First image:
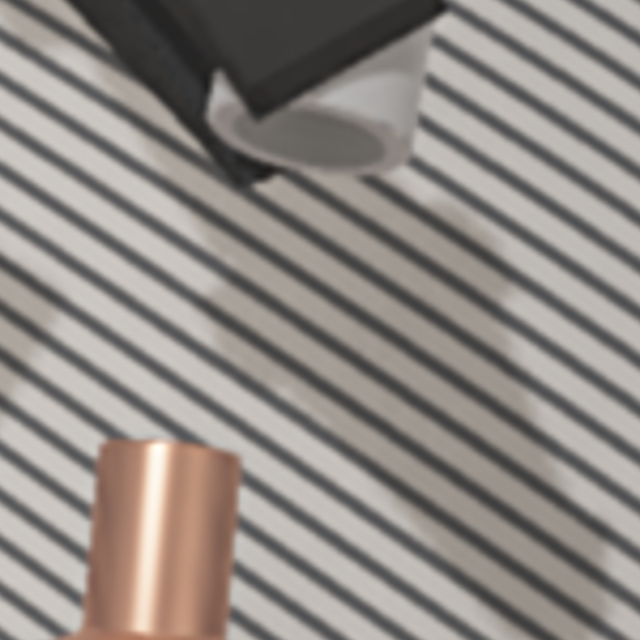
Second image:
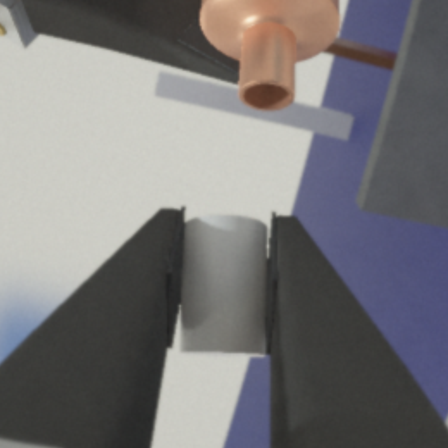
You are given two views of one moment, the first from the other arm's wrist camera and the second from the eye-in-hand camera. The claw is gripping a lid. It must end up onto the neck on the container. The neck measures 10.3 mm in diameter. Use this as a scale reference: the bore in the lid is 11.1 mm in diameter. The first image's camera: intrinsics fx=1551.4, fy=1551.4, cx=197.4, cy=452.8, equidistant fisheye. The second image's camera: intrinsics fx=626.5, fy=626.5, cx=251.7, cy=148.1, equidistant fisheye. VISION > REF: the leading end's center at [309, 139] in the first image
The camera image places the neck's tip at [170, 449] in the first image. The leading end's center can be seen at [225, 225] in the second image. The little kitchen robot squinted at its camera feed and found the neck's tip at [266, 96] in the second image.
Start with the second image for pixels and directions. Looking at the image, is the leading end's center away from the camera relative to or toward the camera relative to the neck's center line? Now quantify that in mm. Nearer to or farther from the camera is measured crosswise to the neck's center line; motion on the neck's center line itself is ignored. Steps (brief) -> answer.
The second image: leading end at [225, 225], neck at [266, 96]
The first image: leading end at [309, 139], neck at [170, 449]
Let g be the gap along the axis, d the offset away from the second image's camera, and s the offset to the right in the second image
s ≈ -5.8 mm
In the second image it looks 22.6 mm out along the axis: 0.84 g + 0.54 d + 0.02 s = 22.6
In the first image it looks 7.7 mm across the axis (right is positive): 1.0 d + 0.02 s = 7.7
Solving: g = 22.0 mm, d = 7.8 mm
So: 7.8 mm away

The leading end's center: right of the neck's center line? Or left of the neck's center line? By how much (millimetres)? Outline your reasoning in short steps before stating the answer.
Leading end at [225, 225], neck at [266, 96]
Gap along the axis ≈ 22.0 mm
Pushed straight on, it lands at [233, 116]
Its miss has a component of 31.4 px left
Scale that way ≈ 5.4 px/mm
Offset = 31.4 / 5.4 = 5.8 mm
So: 5.8 mm left

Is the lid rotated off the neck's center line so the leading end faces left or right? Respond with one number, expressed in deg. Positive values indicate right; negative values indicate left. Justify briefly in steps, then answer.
Leading end at [225, 225]
20 mm back along its center line: [222, 339]
If it were straight, that would be at [218, 337]
The difference has a component of 4.4 px right
At about 6.03 px/mm, that's 4.4 / 6.03 = 0.7 mm
Its rear end leans asin(0.7 / 20) = 2° that way, so its leading end points left
So: -2

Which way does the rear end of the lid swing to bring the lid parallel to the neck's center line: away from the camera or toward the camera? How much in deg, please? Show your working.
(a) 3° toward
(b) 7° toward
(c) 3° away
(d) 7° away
If it were straight, the lid would be seen about 69° from end-on
It's seen about 76° from end-on
Its rear end leans 76 - 69 = 7° away from the camera, so its leading end points toward the camera
So: b

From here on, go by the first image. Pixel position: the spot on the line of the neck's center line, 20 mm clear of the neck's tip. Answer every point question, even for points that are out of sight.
[195, 179]

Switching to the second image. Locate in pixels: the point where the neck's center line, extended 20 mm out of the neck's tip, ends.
[261, 199]

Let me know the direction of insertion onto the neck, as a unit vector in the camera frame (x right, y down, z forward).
[0.05, -0.88, 0.47]

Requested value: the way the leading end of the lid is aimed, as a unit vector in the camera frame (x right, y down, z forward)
[0.02, -0.93, 0.37]

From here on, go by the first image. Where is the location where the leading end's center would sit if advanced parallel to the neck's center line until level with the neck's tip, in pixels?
[284, 450]
